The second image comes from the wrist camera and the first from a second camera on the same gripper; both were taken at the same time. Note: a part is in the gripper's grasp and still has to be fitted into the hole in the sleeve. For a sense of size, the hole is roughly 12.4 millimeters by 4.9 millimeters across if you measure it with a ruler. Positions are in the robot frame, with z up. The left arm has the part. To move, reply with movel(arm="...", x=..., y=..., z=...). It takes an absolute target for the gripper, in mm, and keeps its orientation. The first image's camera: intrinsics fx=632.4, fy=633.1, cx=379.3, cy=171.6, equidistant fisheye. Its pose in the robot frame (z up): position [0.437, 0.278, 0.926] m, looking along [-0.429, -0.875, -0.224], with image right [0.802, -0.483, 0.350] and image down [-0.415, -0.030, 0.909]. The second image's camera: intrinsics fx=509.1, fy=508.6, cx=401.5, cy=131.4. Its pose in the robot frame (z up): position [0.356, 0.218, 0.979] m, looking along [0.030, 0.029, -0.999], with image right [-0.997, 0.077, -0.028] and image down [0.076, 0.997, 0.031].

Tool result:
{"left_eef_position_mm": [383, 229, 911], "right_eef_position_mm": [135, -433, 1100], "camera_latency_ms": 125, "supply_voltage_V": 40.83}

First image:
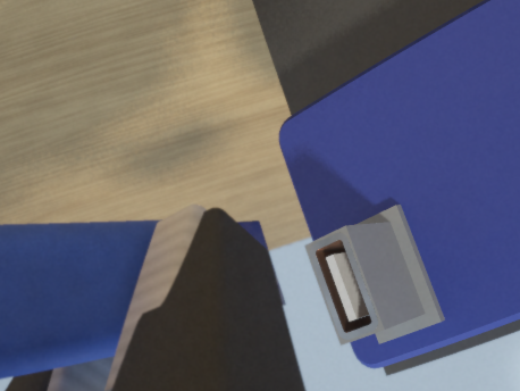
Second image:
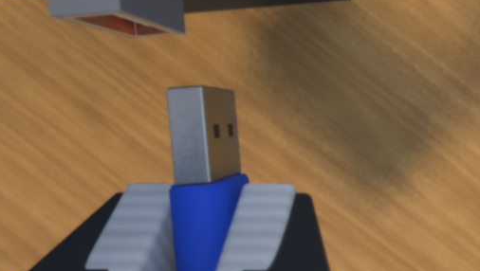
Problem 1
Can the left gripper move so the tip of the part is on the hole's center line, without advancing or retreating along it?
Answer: movel(arm="left", x=389, y=229, z=917)
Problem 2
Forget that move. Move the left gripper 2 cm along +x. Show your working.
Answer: Now at [383, 229, 911]
Move by [20, 0, 0]
x: 383 + 20 = 403
y: 229 + 0 = 229
z: 911 + 0 = 911
Answer: movel(arm="left", x=403, y=229, z=911)
